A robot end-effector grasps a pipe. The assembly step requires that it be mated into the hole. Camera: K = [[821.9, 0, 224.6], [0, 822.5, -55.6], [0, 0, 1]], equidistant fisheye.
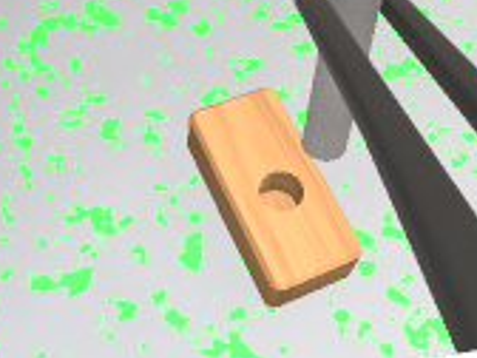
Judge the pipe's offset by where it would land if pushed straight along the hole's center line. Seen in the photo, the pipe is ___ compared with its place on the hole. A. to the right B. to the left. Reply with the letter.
A

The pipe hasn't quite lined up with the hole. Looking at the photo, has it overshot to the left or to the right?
It has overshot to the right.

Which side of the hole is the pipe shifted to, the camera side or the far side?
The far side, 8.5 mm.

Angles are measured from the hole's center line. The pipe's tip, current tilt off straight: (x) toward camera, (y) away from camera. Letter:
x

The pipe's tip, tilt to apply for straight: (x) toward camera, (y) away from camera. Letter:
y

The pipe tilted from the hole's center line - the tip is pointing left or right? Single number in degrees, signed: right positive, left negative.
3.9

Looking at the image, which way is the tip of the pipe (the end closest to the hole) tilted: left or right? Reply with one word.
right
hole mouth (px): [281, 191]
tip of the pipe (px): [323, 144]
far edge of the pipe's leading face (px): [328, 128]
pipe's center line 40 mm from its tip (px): [350, 20]
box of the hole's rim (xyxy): [258, 171, 303, 211]
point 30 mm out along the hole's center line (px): [298, 133]
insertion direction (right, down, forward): [-0.07, 0.68, 0.73]
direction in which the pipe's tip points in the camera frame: [-0.07, 0.82, 0.57]
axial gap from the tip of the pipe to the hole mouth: 1.46 cm
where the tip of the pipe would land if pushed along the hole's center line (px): [314, 171]
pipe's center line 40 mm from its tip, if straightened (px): [355, 49]
